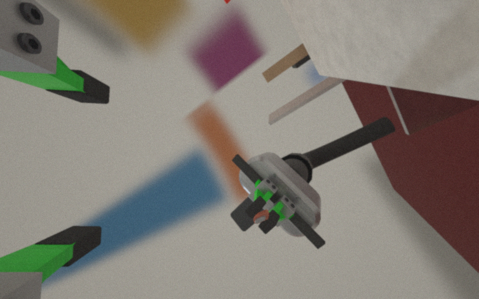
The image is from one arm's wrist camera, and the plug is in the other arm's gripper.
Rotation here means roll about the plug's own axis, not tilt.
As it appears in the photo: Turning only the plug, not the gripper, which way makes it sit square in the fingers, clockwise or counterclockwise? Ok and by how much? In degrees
Counterclockwise, 20 degrees
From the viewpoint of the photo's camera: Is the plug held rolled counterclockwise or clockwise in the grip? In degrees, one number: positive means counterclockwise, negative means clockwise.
-20
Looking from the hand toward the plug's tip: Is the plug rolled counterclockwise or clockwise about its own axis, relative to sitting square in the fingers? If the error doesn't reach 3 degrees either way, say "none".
Counterclockwise
